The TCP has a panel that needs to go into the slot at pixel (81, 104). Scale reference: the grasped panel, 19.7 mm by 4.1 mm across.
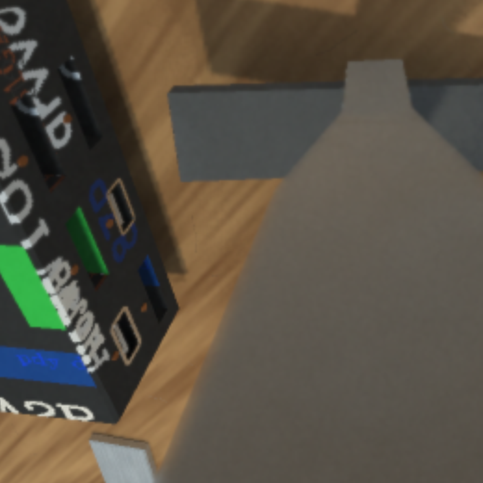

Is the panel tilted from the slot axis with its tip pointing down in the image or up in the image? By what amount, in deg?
4 deg down
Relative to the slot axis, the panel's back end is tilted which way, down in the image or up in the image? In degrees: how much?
4 deg up
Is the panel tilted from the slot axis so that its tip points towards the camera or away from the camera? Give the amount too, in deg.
11 deg towards
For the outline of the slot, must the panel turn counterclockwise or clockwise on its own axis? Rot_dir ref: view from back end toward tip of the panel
Counterclockwise
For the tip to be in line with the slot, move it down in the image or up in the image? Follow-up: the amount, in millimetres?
5.5 mm up
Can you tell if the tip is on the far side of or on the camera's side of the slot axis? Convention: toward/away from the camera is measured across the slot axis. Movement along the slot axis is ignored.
Camera's side
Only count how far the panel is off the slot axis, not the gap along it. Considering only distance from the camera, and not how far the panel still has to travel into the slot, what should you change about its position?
Move it farther from the camera
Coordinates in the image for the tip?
(176, 134)
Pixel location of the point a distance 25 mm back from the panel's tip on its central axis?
(300, 130)
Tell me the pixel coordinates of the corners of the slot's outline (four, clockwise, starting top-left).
(57, 68), (72, 56), (102, 136), (89, 150)
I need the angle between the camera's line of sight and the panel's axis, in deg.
73
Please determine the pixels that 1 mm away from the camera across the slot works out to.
3.1
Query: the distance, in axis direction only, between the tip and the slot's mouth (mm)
24.0
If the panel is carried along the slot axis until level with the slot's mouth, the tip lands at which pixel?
(68, 130)
